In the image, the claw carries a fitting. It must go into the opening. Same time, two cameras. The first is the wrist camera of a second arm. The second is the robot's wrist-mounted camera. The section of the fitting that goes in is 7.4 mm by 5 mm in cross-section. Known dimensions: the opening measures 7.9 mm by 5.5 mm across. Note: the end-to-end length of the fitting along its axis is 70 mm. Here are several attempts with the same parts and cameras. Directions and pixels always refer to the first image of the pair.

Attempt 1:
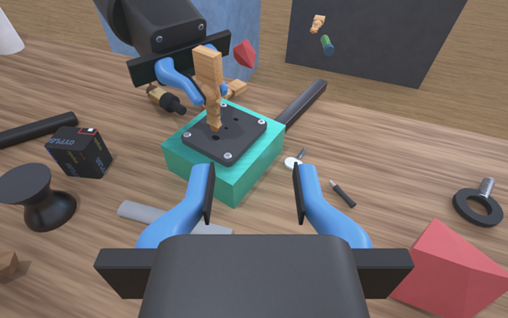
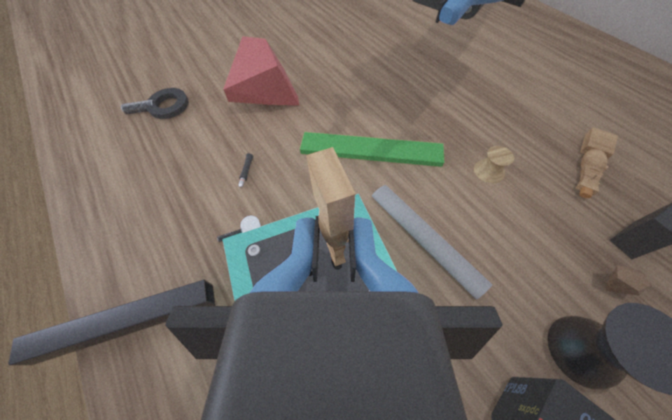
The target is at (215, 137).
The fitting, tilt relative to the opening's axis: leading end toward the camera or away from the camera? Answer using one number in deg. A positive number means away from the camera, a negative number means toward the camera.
0

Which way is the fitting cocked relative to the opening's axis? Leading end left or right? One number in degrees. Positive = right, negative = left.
0

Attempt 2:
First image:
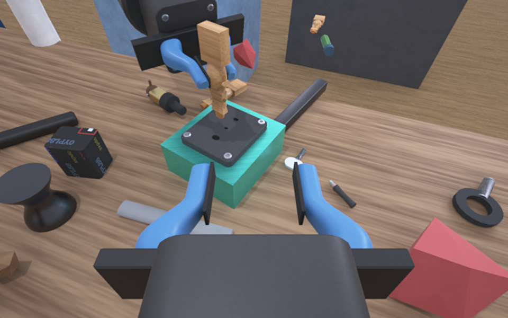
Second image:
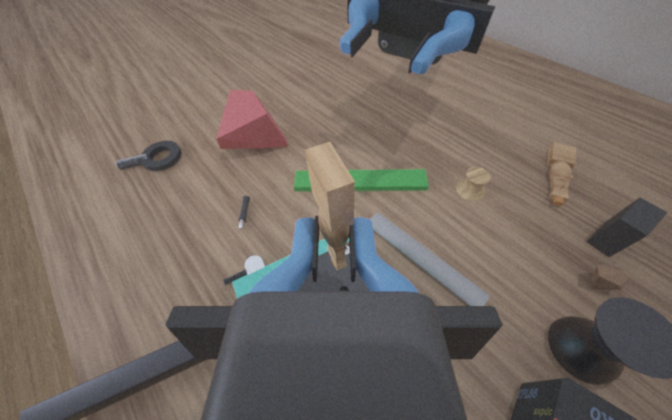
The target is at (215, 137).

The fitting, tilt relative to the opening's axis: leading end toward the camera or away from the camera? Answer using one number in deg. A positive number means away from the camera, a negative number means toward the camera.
0

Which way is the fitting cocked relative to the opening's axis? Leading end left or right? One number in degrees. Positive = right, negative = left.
0

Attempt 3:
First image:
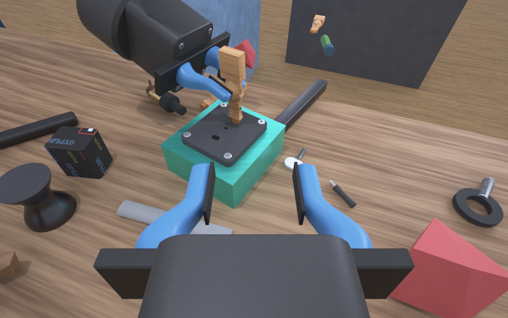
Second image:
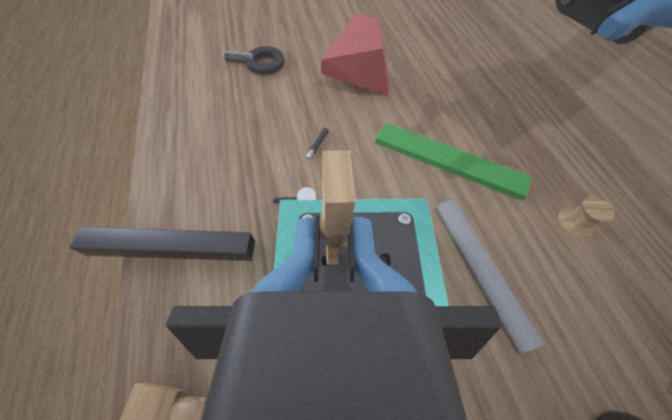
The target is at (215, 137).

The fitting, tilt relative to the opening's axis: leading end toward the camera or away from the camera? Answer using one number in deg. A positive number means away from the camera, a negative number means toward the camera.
1

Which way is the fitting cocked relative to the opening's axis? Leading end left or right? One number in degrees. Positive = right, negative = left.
2
